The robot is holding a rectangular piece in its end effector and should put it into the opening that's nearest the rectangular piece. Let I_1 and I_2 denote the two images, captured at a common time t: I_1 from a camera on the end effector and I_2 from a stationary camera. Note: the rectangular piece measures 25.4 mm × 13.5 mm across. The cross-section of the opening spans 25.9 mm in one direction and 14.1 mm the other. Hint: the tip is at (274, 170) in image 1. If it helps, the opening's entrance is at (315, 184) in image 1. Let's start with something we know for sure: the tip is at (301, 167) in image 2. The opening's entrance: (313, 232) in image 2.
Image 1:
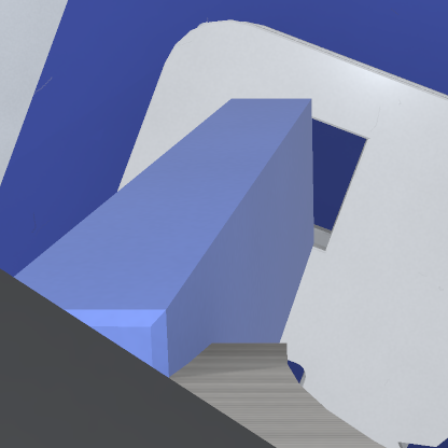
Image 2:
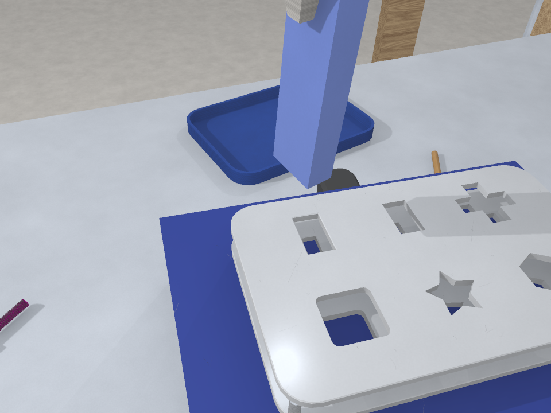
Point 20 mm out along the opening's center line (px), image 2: (317, 202)
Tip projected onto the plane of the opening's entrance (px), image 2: (296, 225)
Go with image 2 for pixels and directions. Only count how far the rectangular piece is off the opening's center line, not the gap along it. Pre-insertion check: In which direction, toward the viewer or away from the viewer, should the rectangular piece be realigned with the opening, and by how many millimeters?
Toward the viewer, 4 mm
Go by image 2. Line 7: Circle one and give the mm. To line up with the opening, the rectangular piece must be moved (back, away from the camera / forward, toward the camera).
Forward, toward the camera, 4 mm
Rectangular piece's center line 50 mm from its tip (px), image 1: (203, 280)
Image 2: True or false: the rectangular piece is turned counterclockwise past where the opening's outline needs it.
True
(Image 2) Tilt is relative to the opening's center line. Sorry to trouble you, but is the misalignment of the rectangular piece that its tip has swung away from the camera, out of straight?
Yes
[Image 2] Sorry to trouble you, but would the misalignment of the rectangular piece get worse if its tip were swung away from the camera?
Yes
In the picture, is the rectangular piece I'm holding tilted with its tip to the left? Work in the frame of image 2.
Yes
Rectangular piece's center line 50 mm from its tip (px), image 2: (315, 73)
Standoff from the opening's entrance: 37 mm
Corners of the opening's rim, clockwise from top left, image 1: (306, 116), (367, 139), (325, 251), (263, 228)
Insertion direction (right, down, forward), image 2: [-0.03, 0.74, 0.67]
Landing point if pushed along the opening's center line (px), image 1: (297, 144)
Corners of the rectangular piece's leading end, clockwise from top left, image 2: (275, 157), (295, 148), (327, 178), (307, 188)
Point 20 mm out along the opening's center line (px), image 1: (307, 201)
